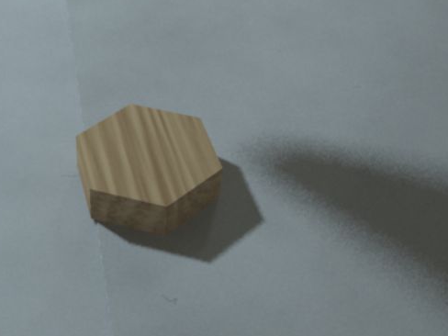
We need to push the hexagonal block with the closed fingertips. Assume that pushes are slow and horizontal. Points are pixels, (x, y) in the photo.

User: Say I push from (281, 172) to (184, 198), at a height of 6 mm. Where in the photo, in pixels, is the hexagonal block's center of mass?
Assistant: (147, 166)

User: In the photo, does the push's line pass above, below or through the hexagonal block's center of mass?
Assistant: Below it

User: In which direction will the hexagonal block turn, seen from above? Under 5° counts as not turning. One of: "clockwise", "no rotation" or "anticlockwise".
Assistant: clockwise
